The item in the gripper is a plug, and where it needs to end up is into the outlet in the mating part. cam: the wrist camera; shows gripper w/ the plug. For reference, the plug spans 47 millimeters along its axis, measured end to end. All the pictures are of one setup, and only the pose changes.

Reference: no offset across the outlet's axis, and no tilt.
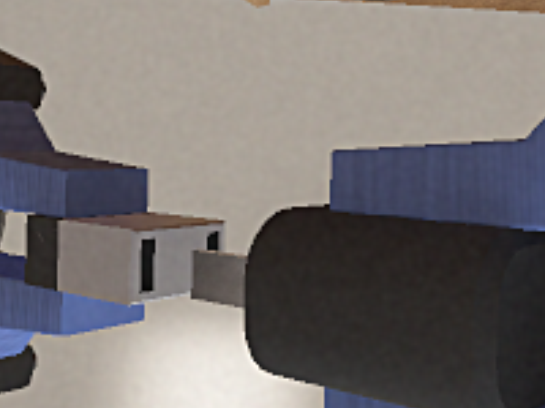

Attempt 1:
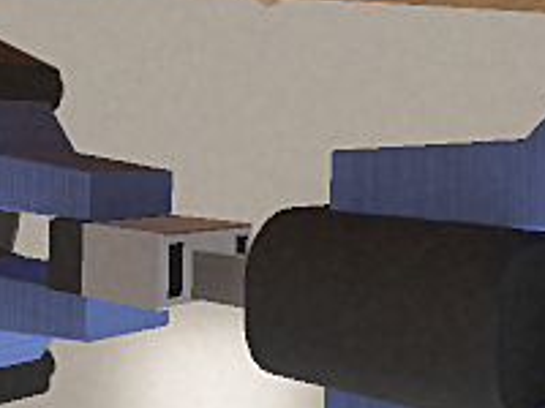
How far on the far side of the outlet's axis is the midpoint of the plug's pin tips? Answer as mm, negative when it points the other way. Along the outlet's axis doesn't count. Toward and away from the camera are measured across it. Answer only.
0

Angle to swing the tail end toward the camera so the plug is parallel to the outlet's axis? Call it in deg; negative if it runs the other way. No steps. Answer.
0

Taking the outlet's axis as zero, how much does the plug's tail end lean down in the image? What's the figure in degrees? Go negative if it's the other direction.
0

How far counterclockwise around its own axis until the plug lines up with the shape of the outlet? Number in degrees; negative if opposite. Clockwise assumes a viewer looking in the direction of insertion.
0
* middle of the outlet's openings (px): (209, 265)
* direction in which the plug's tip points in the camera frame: [-0.80, -0.01, 0.60]

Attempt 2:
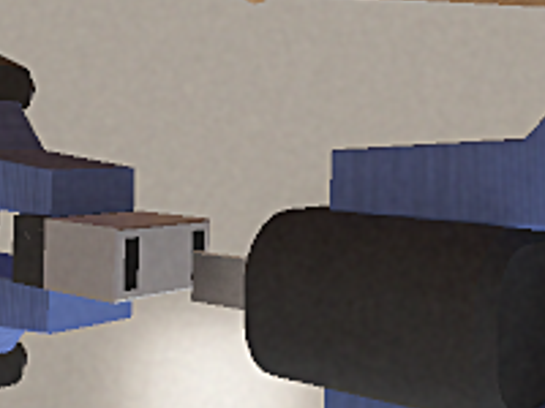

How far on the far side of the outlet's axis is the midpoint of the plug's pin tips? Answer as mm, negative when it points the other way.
0

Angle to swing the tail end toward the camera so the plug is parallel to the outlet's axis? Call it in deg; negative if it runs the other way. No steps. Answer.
0

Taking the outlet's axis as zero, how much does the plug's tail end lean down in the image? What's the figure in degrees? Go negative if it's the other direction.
-1

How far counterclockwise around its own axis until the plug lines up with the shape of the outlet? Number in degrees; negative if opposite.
0
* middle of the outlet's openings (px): (166, 259)
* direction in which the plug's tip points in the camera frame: [-0.80, 0.00, 0.60]

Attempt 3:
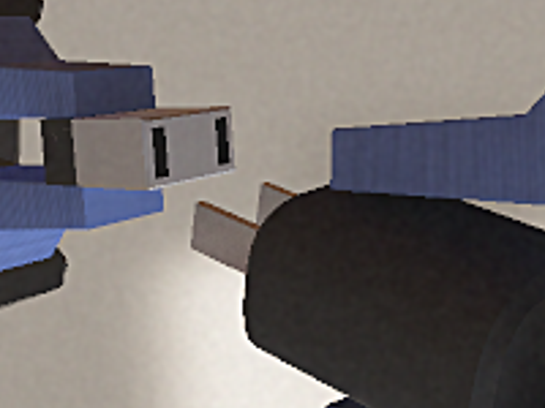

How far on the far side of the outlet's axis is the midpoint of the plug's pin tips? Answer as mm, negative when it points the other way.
-5

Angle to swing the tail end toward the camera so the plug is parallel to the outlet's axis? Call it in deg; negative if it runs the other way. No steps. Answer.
4

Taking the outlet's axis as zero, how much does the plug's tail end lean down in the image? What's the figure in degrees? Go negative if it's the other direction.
15

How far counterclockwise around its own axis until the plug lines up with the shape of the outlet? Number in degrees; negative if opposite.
-2
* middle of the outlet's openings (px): (192, 146)
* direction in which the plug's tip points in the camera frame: [-0.79, -0.26, 0.55]

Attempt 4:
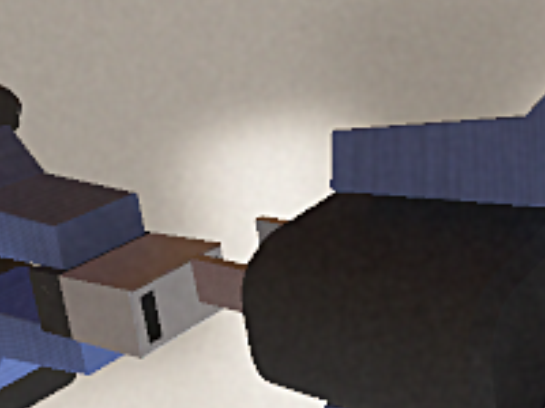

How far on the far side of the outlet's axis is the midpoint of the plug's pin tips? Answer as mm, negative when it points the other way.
-3

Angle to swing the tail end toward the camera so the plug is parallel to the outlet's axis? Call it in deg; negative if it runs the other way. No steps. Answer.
1

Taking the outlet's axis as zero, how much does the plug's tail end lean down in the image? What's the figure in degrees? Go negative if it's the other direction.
2

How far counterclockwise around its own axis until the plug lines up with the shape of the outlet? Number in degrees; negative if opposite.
-3
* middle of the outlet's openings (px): (184, 298)
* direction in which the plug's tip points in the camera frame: [-0.79, -0.06, 0.61]

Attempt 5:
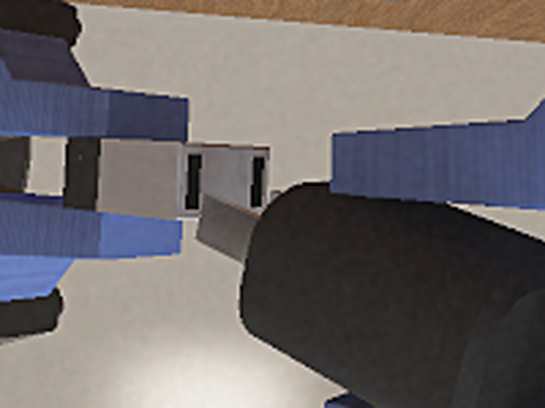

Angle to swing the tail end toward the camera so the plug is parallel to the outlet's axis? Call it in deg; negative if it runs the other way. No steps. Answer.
0

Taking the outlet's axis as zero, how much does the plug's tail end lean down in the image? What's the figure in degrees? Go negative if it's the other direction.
14

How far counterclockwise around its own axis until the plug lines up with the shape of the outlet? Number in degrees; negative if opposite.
-2
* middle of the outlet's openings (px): (226, 181)
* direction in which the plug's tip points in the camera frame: [-0.75, -0.25, 0.61]

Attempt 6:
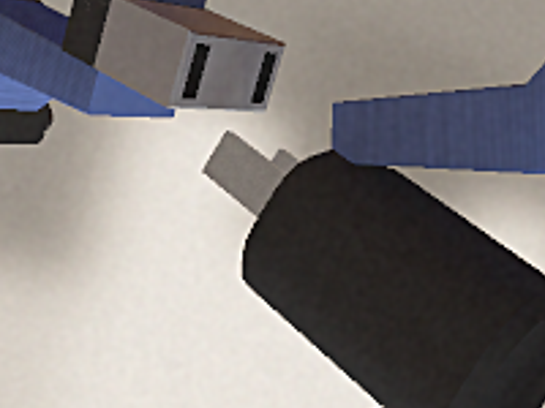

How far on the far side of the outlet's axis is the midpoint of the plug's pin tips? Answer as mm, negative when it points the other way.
7

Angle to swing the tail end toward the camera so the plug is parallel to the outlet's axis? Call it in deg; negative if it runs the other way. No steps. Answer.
4

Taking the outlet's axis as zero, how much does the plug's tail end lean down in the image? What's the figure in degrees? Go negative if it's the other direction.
8

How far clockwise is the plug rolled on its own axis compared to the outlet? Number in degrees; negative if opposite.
13
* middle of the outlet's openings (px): (231, 75)
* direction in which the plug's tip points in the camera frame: [-0.70, -0.48, 0.52]

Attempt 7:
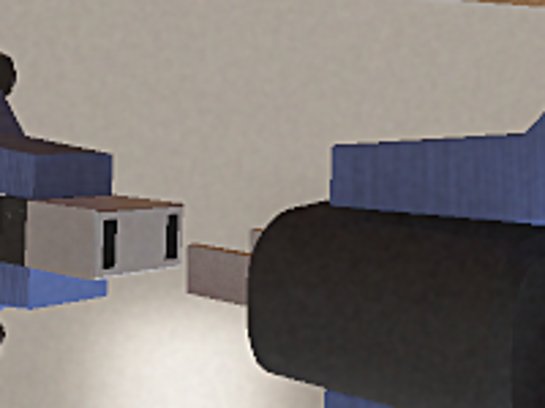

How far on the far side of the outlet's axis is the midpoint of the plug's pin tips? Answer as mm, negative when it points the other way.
-5

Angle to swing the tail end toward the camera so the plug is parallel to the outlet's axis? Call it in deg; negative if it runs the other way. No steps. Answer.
2

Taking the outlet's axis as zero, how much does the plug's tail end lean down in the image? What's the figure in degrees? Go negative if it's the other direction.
1

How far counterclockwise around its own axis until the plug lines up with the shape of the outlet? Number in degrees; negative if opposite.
-4
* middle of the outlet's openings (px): (141, 240)
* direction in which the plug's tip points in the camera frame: [-0.84, -0.06, 0.55]
